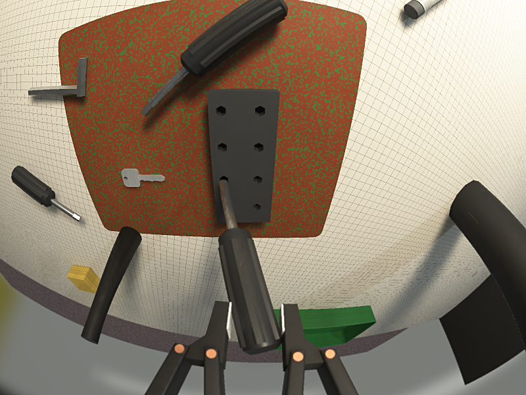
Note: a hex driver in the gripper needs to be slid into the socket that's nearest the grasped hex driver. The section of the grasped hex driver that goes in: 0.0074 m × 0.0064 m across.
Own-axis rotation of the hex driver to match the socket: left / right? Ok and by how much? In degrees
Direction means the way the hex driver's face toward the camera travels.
Unclear from this view: somewhere between 20° left and 10° right. A closer look or another angle would help.
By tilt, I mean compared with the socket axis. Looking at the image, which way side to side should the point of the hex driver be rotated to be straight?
Right
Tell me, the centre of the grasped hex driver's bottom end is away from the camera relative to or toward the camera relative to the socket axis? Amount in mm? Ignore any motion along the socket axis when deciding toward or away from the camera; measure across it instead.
Away, 0.7 mm
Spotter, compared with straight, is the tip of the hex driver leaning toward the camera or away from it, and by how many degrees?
Toward the camera, 12°
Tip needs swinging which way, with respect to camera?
Away from the camera.
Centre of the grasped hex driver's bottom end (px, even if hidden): (223, 182)
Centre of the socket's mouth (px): (224, 180)
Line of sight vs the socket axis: 31°
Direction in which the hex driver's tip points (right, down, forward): [-0.26, -0.75, 0.60]
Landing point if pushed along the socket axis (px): (223, 180)
